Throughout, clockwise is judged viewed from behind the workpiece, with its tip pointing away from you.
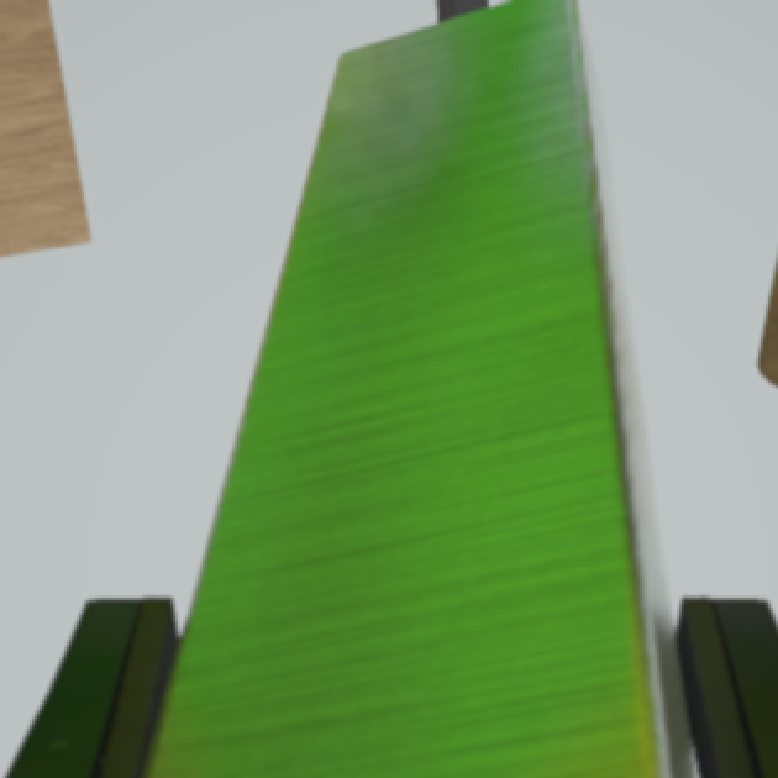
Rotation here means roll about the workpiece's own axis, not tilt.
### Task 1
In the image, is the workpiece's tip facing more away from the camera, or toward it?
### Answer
Away
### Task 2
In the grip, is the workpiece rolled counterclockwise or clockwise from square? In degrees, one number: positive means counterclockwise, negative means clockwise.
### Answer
18
